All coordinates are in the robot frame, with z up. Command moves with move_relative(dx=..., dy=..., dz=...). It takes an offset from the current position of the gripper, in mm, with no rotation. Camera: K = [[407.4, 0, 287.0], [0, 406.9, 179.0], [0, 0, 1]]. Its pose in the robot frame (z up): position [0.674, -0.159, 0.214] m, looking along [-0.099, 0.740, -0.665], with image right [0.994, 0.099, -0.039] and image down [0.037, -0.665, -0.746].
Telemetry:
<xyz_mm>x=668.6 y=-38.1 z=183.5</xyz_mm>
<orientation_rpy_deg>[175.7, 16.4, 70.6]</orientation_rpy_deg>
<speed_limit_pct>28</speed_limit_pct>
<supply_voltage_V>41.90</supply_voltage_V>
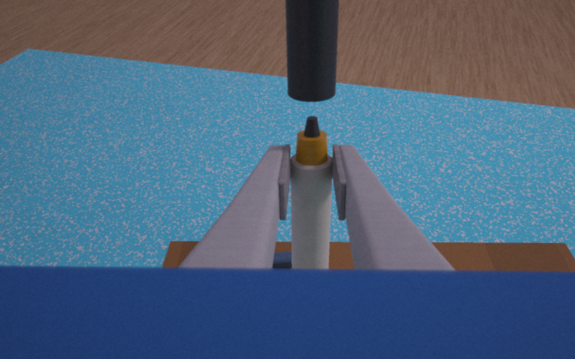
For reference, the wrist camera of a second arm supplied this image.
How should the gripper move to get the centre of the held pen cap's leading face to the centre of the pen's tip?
move_relative(dx=0.3, dy=-1.1, dz=-8.3)
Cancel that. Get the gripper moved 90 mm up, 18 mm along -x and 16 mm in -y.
move_relative(dx=-18.0, dy=-16.0, dz=90.0)
